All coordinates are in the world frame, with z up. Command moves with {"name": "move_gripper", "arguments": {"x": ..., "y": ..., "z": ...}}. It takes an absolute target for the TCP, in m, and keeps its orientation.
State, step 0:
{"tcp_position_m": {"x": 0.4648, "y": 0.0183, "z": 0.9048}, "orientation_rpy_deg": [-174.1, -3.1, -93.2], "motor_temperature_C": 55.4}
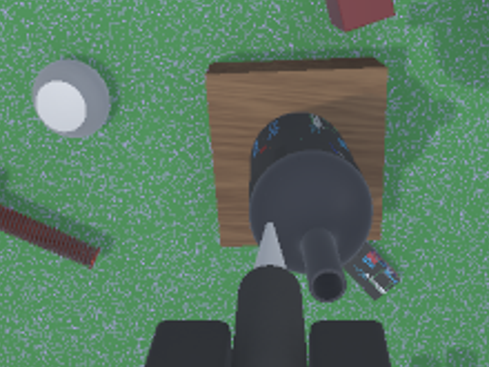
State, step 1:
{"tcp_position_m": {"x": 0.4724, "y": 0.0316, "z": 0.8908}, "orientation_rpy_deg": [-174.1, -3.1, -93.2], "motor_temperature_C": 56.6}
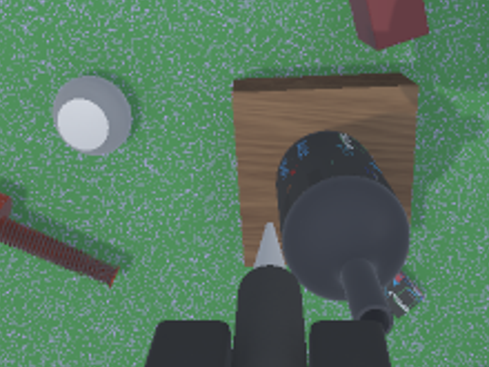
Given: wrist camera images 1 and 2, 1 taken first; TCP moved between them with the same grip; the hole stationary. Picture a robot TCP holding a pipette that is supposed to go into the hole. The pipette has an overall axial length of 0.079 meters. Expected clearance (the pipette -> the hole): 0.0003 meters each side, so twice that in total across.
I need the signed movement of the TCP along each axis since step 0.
{"x": 0.0076, "y": 0.0133, "z": -0.0140}
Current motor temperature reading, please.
56.6 C
